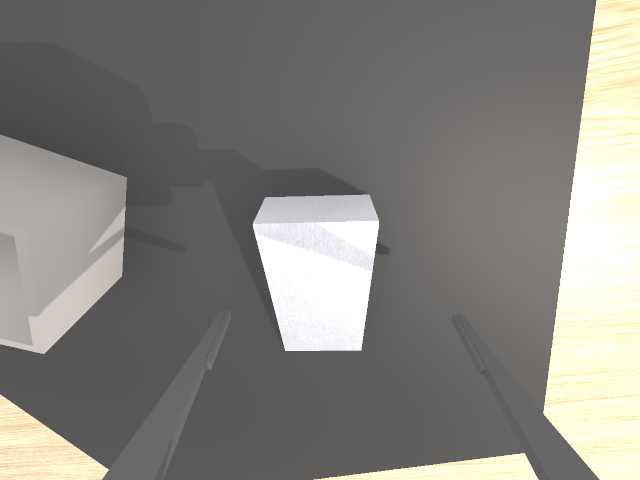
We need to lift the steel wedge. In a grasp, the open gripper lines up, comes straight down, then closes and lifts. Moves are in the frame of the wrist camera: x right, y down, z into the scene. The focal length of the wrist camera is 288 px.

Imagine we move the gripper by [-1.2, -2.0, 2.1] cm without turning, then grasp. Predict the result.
It's held firmly, and lifts cleanly.

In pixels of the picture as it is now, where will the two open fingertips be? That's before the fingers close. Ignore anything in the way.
[221, 268] and [412, 271]

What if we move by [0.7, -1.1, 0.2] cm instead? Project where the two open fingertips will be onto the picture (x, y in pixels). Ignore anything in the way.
[246, 289] and [464, 293]

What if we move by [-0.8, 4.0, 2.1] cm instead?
[228, 375] and [420, 379]
